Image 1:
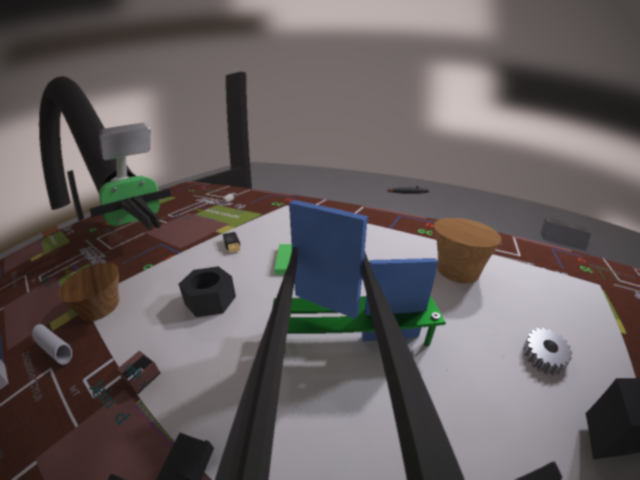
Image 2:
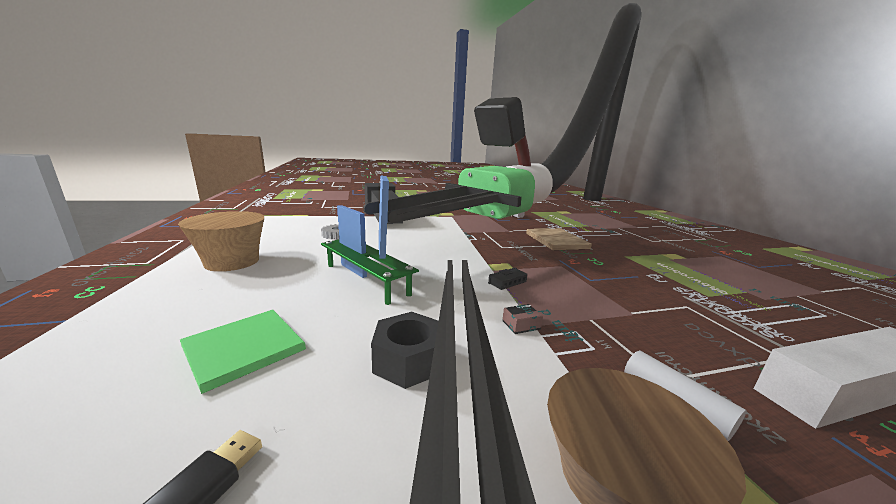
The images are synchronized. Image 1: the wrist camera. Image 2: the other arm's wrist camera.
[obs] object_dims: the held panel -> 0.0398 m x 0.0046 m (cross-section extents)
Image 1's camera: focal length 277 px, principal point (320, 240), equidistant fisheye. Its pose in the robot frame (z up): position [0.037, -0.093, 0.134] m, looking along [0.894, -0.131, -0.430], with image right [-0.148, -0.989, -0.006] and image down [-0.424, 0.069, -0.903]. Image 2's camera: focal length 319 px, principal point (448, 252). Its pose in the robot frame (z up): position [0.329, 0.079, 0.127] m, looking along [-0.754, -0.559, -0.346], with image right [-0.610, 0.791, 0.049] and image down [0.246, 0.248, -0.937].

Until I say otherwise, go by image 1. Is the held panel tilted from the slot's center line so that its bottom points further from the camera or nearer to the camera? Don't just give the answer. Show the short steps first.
Bottom at (325, 304)
50 mm back along its center line: (326, 227)
If it were straight, that would be at (326, 224)
The difference has a component of 2.7 px nearer to the camera
At about 0.79 px/mm, that's 2.7 / 0.79 = 3.4 mm
Its tail end leans asin(3.4 / 50) = 4° that way, so its bottom points further from the camera
Answer: Further

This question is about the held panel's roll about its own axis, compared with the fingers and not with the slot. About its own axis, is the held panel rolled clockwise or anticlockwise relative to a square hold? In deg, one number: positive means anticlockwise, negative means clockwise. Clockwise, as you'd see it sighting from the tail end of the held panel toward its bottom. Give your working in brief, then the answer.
Across its bottom, its midline runs from (297, 293) to (356, 316)
Square in the fingers, that would run from (291, 304) to (359, 304)
So it's rolled about 31° clockwise
Answer: -31

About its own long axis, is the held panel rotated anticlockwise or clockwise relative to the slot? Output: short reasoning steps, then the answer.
Across its bottom, its midline runs from (297, 293) to (356, 316)
Matched to the slot, that would run from (291, 305) to (359, 303)
So it's rolled about 32° clockwise
Answer: Clockwise

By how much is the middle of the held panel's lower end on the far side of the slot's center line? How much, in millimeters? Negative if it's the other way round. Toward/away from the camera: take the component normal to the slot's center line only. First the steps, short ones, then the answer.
Image 1: bottom at (325, 304), slot at (324, 313)
Image 2: bottom at (381, 250), slot at (380, 261)
Let g be the gap along the axis, d the offset away from image 1's camera, and s the offset to the right in image 1
s ≈ 0.9 mm
In image 1 it looks 5.2 mm out along the axis: 0.76 g + 0.65 d = 5.2
In image 2 it looks 9.1 mm out along the axis: 0.93 g - 0.19 d + 0.32 s = 9.1
Solving: g = 9.0 mm, d = -2.5 mm
Answer: -2.5

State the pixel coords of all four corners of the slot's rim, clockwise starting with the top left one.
(290, 311), (356, 309), (358, 315), (290, 317)

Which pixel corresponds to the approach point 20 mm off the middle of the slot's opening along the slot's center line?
(324, 286)

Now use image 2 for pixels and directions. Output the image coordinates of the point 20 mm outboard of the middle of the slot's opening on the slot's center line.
(379, 238)

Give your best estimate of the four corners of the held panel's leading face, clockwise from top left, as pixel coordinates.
(378, 243), (383, 243), (385, 258), (379, 258)

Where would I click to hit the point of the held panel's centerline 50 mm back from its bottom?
(384, 190)

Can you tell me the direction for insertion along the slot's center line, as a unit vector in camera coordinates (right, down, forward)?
[-0.05, 0.94, 0.35]

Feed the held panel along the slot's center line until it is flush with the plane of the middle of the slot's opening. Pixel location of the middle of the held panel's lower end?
(381, 260)

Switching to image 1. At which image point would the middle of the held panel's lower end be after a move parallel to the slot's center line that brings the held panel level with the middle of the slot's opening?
(325, 316)

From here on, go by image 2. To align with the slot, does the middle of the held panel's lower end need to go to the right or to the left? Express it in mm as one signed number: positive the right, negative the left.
-1.6

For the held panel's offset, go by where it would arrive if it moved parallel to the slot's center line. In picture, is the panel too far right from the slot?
Yes
